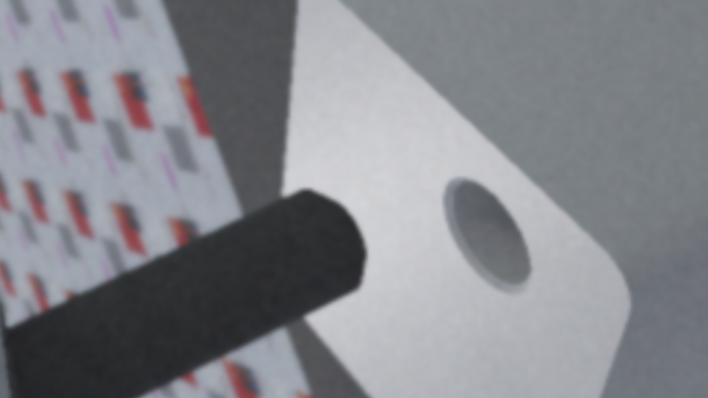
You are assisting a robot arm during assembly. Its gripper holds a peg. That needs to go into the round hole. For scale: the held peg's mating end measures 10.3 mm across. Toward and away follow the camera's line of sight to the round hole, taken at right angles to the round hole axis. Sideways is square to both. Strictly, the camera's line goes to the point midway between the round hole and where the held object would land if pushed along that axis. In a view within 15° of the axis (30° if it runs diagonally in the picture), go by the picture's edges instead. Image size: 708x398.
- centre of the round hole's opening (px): (485, 235)
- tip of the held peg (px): (344, 231)
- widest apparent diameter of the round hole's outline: 118 px
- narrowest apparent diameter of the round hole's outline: 56 px
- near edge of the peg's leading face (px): (358, 224)
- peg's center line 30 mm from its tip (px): (53, 372)
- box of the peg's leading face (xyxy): [321, 197, 367, 266]
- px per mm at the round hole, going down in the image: 11.1
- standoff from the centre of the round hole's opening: 14 mm
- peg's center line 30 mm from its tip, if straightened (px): (53, 372)
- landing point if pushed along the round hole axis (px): (472, 169)
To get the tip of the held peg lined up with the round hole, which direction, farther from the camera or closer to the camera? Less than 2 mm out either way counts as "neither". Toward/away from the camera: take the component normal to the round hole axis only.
farther
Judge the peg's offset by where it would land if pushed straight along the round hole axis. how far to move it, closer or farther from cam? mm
farther, 4 mm
